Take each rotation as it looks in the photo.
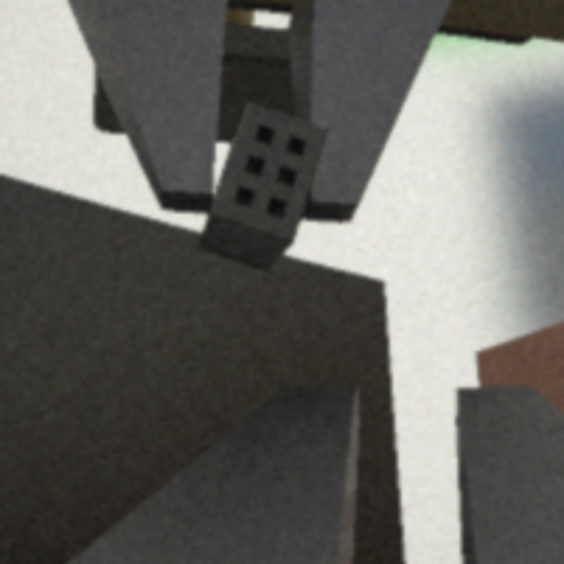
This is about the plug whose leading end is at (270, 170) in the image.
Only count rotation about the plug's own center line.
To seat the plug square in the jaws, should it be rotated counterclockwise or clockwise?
counterclockwise
